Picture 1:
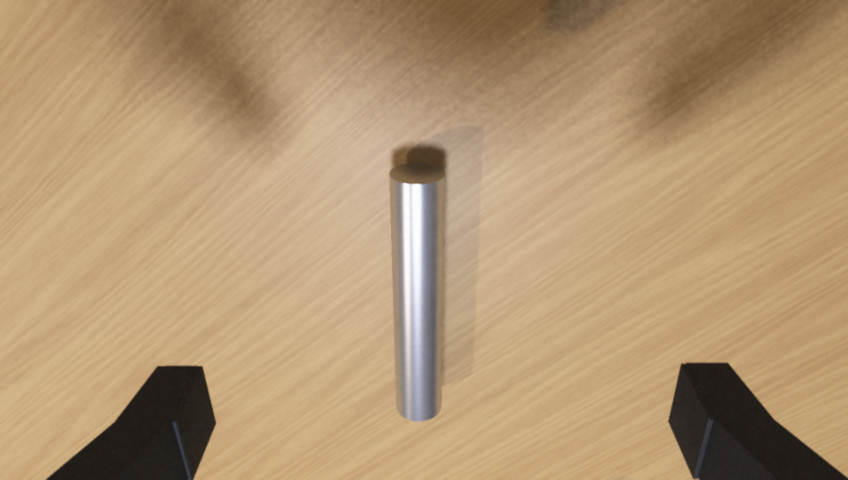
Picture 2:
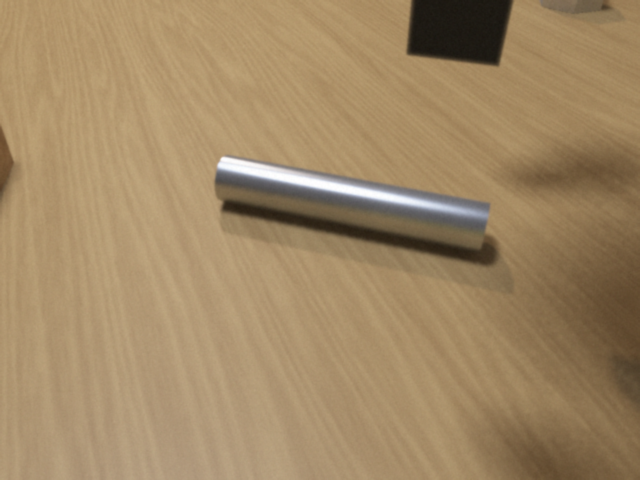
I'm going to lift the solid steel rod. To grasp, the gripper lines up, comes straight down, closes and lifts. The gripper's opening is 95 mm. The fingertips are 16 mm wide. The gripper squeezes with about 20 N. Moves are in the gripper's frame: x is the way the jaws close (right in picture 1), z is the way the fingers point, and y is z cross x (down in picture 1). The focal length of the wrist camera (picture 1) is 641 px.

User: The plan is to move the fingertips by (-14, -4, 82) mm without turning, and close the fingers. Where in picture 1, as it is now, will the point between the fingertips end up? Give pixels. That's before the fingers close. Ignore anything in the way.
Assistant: (393, 203)

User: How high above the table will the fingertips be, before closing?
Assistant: 5 mm

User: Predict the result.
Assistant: It's held firmly, and lifts cleanly.

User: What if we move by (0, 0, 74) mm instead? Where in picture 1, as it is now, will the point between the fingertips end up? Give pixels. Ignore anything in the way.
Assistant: (438, 225)

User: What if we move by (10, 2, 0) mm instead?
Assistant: (489, 400)
